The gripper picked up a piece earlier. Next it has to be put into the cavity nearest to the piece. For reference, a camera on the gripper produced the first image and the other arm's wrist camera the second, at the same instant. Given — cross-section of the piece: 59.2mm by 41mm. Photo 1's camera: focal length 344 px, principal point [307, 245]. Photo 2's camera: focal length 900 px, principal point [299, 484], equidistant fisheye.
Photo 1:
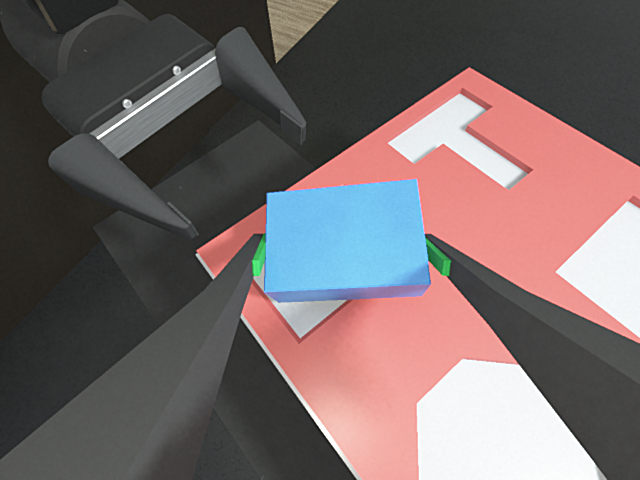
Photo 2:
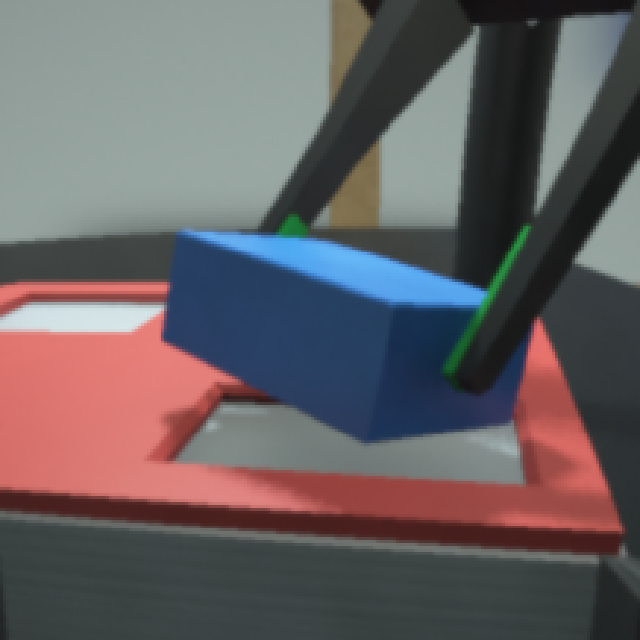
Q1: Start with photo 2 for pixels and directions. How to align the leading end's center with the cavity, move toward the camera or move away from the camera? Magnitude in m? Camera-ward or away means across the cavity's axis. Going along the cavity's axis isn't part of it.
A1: 0.009 m toward
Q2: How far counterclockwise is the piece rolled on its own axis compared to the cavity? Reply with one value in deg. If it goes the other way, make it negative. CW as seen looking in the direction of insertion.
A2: -39
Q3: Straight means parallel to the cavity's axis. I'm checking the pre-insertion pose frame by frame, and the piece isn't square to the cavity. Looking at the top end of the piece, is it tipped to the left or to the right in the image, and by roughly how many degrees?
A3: To the right, about 10°
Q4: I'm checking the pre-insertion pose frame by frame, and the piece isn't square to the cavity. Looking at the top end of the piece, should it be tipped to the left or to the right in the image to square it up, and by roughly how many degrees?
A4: To the left, about 10°
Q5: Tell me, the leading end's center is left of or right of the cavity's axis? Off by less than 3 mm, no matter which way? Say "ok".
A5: Left
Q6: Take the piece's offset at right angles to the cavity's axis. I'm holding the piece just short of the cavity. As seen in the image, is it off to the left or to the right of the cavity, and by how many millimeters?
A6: To the left, 5 mm
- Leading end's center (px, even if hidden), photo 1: [345, 253]
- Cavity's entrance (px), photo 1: [323, 254]
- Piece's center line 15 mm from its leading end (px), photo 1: [343, 241]
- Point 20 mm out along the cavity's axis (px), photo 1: [323, 232]
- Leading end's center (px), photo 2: [330, 381]
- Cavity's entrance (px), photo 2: [354, 425]
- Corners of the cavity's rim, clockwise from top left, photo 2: [221, 385], [514, 401], [529, 481], [157, 457]
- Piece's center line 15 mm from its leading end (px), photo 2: [344, 307]
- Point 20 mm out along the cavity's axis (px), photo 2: [356, 322]
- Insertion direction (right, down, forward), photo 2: [0.00, 0.92, 0.38]
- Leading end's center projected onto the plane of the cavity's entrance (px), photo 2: [329, 411]
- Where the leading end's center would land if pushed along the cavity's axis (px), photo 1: [345, 259]
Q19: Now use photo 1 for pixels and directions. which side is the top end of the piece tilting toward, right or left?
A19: left
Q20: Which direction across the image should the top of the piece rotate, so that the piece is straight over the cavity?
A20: Right
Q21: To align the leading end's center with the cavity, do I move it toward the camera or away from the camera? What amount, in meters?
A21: 0.002 m away
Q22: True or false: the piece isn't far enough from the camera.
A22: True
